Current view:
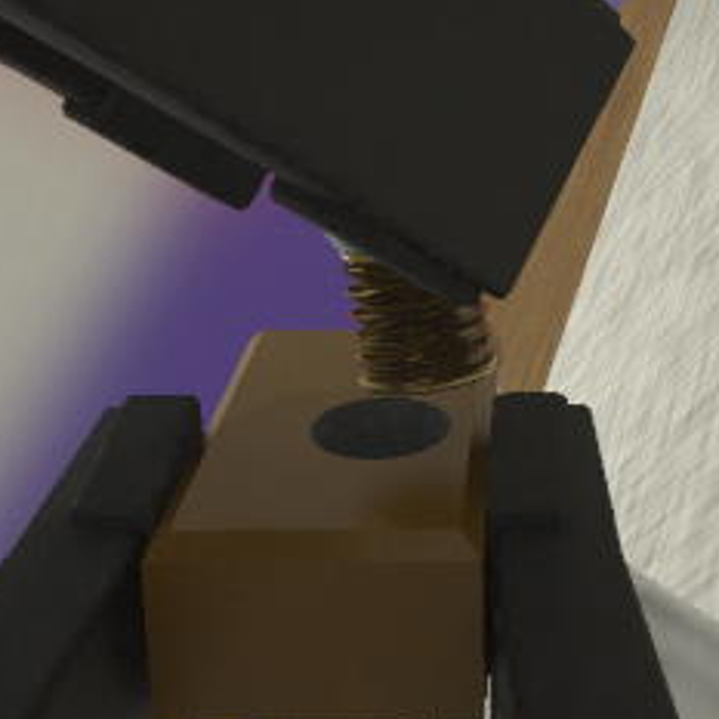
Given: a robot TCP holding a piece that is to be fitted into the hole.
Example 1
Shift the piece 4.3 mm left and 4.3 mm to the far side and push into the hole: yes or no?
No. Swing the piece's rear end 6° right and 9° to the near side, pivoting on its leading end. Then make that move, and slide it straight in.
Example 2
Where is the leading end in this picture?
x=429, y=376
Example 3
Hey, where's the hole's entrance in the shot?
x=380, y=427
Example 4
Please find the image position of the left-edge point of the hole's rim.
x=309, y=430
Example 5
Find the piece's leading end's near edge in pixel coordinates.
x=429, y=394
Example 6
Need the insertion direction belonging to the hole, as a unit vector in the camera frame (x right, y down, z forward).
[0.00, 0.97, 0.25]
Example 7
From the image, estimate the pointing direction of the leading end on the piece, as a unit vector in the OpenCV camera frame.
[0.13, 0.99, 0.10]
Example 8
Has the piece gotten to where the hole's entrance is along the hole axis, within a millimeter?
No
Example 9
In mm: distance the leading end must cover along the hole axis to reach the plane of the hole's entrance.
6.4 mm
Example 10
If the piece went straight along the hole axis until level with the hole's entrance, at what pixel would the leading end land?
x=431, y=446
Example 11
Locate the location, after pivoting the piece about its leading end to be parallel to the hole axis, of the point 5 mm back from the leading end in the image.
x=427, y=321
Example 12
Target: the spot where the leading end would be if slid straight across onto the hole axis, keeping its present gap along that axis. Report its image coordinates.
x=378, y=359
